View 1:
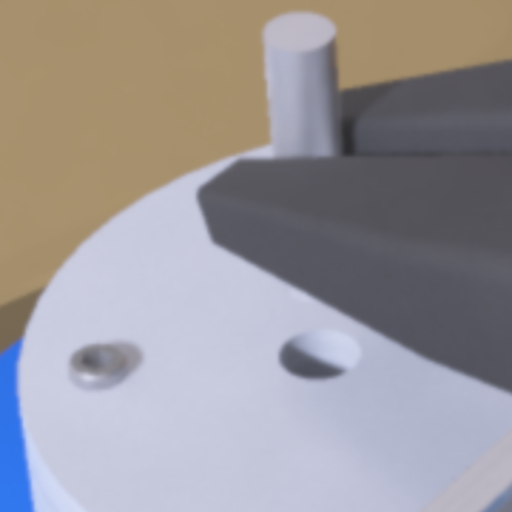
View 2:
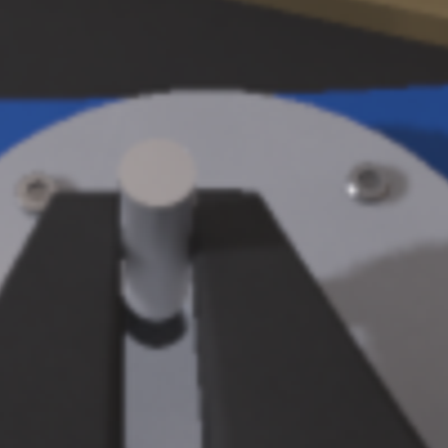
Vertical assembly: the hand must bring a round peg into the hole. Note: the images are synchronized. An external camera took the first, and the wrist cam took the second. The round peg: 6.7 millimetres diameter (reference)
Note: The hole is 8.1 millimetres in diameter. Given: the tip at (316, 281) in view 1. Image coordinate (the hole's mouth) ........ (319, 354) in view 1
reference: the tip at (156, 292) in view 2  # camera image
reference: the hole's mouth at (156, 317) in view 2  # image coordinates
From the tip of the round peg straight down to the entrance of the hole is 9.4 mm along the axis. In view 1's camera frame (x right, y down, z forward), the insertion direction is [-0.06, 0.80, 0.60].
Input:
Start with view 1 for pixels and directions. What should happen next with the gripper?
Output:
It's lined up and straight, so guide it straight in.
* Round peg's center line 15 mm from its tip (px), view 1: (308, 158)
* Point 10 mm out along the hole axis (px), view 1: (314, 275)
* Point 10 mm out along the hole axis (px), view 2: (156, 287)
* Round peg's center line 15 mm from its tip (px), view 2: (157, 239)
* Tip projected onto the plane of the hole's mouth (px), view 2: (156, 319)
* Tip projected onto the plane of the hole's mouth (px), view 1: (321, 355)
